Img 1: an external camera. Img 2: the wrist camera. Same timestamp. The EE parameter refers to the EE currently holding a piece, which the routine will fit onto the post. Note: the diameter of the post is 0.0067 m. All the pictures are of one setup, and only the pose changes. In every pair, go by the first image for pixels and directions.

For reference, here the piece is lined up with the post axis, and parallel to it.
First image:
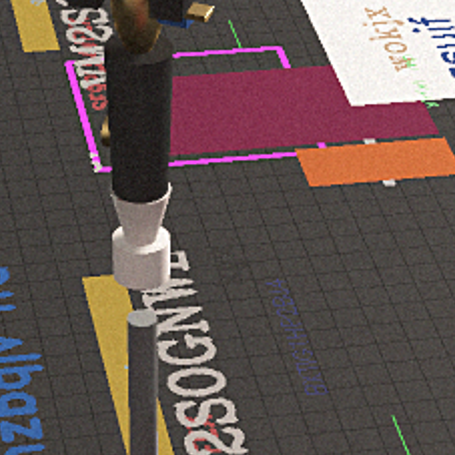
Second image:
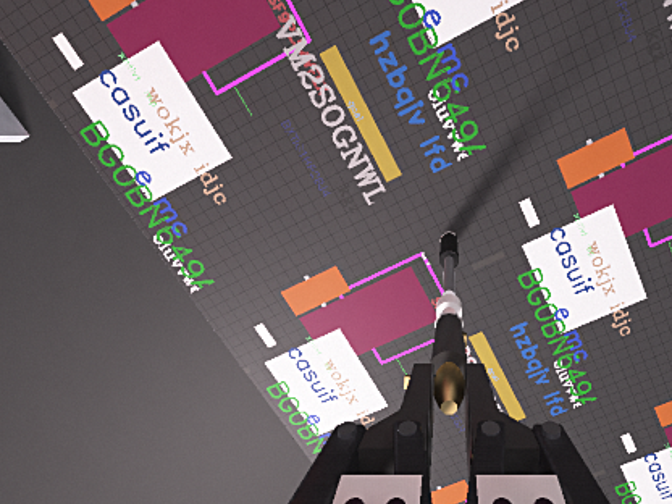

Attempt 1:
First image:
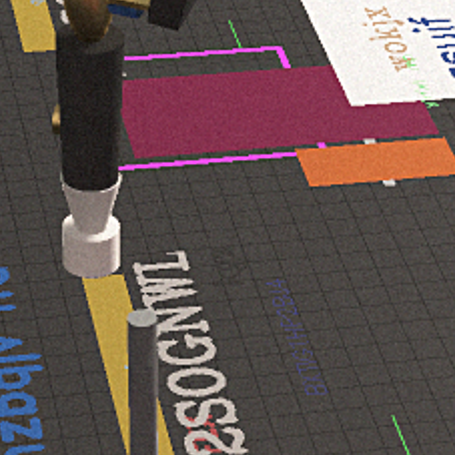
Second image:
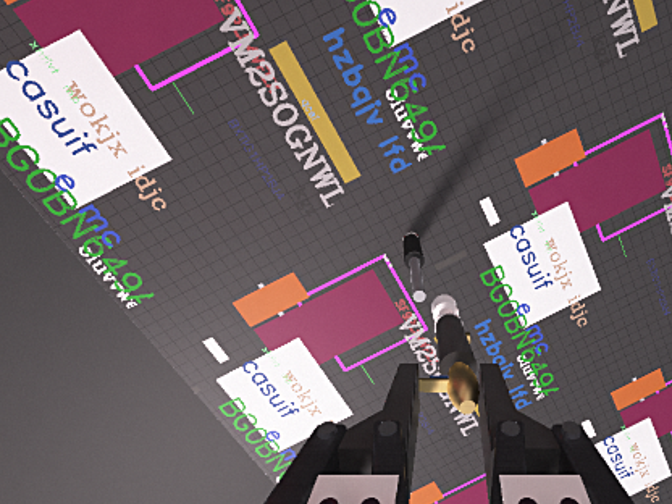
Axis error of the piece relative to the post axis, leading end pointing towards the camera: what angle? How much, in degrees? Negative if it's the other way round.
0
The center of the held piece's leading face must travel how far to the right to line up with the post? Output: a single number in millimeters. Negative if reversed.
+11.0
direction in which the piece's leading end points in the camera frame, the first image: [-0.06, 0.75, 0.66]

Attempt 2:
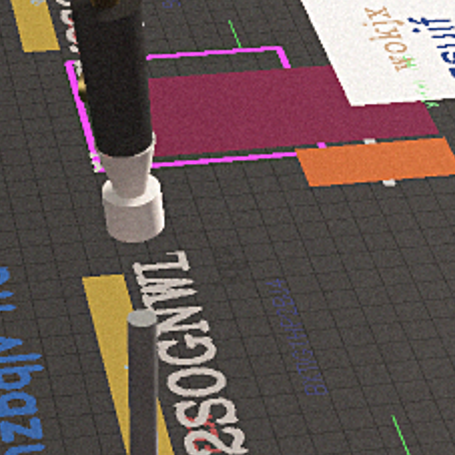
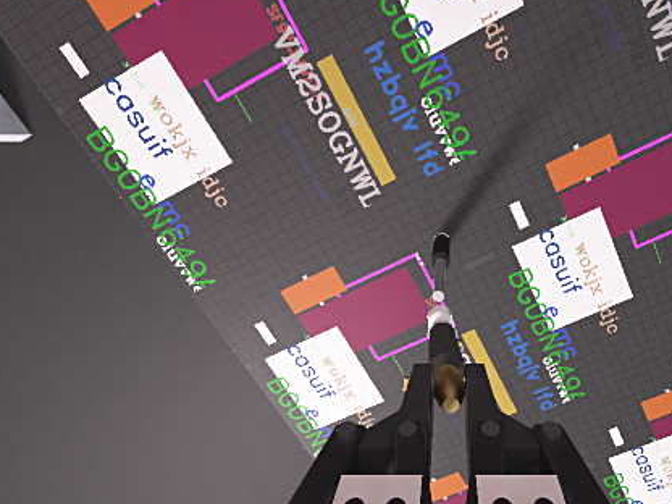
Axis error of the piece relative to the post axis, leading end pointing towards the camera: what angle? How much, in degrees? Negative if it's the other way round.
-4
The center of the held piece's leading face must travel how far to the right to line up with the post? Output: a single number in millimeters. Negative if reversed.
+1.1
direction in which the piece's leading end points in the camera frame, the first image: [0.05, 0.70, 0.72]

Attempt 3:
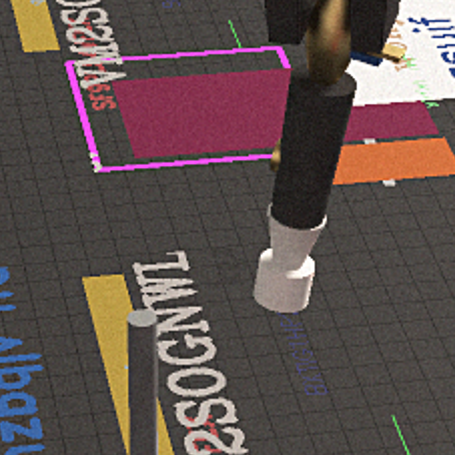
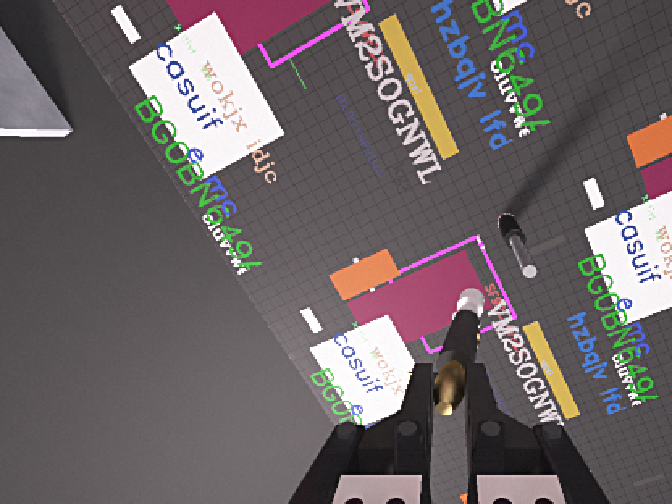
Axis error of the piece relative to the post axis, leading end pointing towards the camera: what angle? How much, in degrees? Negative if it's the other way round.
+2
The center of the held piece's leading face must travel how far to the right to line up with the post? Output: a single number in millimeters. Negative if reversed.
-31.1
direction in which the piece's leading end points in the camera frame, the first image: [-0.17, 0.76, 0.62]

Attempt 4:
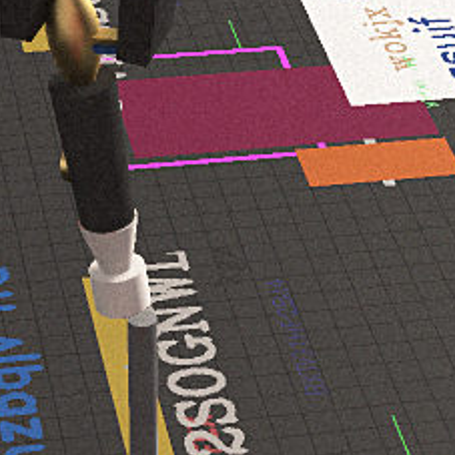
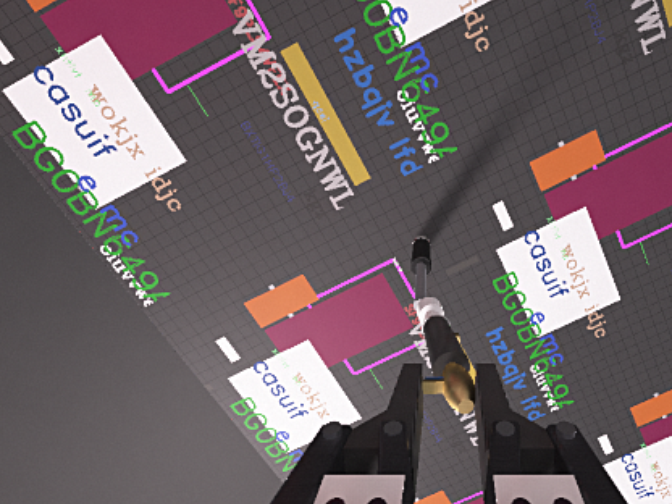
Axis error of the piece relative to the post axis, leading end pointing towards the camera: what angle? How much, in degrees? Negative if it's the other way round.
+2
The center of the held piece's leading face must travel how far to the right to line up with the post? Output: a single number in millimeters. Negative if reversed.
+4.1
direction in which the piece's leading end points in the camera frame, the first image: [0.10, 0.76, 0.64]
